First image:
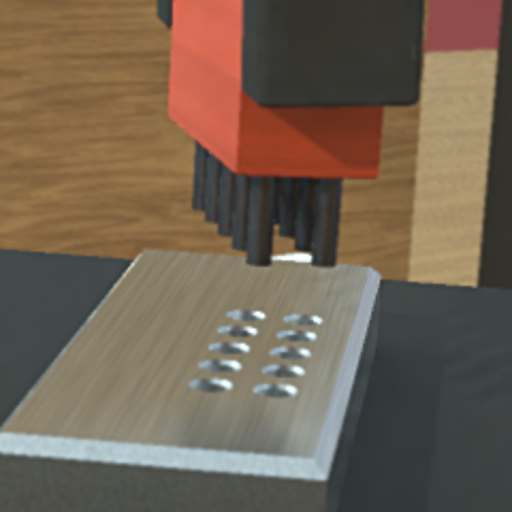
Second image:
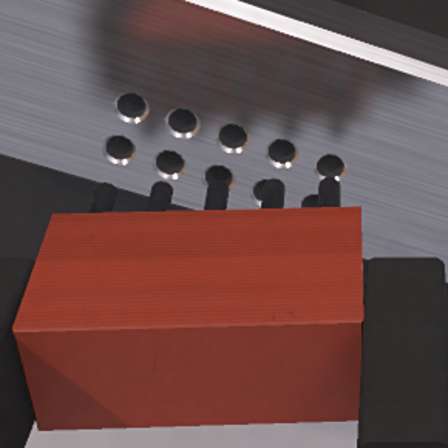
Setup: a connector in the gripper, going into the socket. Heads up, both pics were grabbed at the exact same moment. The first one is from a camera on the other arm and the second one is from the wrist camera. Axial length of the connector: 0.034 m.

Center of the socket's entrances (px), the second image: [225, 159]
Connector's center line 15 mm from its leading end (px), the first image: [267, 116]
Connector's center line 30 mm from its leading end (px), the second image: [199, 352]
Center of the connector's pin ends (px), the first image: [260, 235]
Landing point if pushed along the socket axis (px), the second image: [231, 157]

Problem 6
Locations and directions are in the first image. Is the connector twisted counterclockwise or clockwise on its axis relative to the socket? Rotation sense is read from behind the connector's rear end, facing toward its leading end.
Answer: Counterclockwise
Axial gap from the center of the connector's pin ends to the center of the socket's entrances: 15 mm

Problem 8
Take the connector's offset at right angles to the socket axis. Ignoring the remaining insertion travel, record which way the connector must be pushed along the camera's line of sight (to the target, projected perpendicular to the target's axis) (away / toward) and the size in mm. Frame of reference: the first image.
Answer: Toward, 1 mm

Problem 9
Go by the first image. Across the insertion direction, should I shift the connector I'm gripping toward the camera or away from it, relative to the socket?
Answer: I should shift it toward the camera.

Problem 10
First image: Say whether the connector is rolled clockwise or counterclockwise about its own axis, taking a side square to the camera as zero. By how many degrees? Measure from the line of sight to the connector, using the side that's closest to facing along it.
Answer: Counterclockwise, 14.2 degrees

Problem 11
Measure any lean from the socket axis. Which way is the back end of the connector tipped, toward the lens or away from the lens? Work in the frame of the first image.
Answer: Away from the lens

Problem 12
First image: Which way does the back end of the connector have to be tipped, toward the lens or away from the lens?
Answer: Toward the lens
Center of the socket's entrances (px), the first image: [259, 350]

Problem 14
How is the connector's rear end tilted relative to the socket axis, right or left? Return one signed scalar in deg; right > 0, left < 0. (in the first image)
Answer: 1.3
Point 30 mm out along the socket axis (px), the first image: [269, 118]
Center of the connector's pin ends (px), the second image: [220, 211]
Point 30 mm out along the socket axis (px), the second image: [201, 275]
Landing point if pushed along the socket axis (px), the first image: [255, 348]

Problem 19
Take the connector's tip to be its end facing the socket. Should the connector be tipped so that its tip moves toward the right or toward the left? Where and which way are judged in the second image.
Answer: Its tip should move toward the right.

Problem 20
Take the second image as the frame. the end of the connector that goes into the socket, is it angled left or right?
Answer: left
